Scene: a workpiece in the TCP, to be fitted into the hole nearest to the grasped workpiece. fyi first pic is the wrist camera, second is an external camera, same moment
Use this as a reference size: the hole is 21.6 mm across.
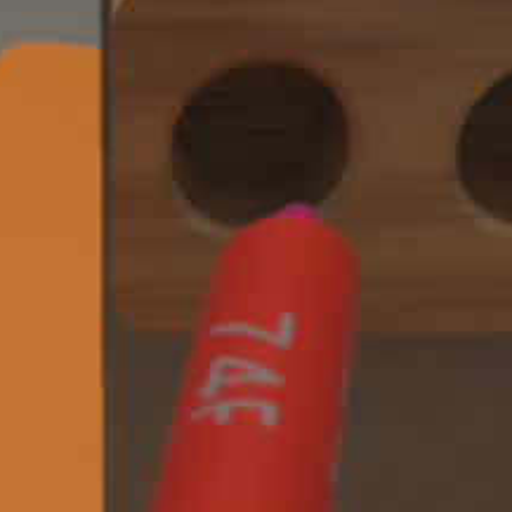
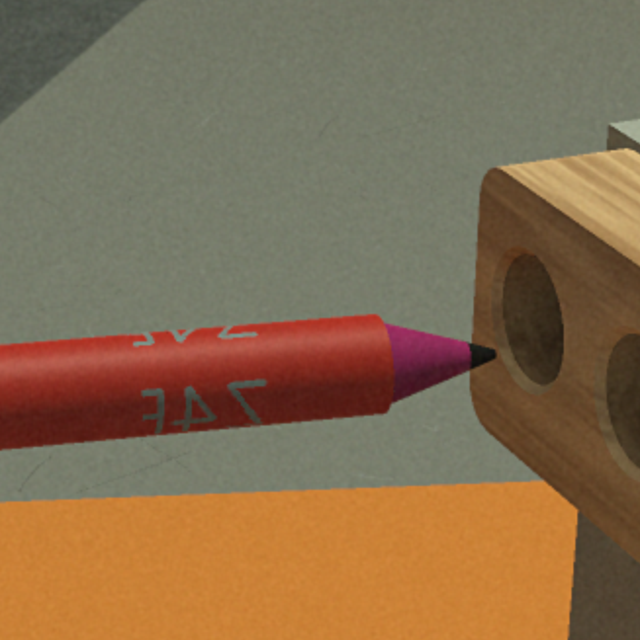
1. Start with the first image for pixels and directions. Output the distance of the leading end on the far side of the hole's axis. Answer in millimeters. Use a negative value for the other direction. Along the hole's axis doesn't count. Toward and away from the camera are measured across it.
3.5
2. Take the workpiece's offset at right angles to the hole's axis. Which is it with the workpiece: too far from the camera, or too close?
Too far from the camera, 3.5 mm.
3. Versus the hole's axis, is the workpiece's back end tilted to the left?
yes
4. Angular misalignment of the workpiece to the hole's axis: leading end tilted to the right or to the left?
right
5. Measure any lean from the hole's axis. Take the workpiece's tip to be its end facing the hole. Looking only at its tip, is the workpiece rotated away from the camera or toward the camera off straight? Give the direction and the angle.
Away from the camera, 2°
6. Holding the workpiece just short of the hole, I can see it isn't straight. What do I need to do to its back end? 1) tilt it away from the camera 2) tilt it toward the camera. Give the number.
1
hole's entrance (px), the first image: x=260, y=154
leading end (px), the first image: x=300, y=204
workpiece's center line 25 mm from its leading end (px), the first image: x=280, y=307
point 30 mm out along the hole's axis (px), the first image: x=275, y=274
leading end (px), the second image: x=495, y=354
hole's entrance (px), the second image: x=526, y=321
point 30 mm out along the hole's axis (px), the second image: x=361, y=349
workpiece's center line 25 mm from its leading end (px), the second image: x=346, y=367
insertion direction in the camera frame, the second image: [0.88, -0.20, 0.42]
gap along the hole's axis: 8.1 mm
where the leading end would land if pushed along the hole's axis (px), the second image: x=538, y=346
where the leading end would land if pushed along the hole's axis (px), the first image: x=295, y=174
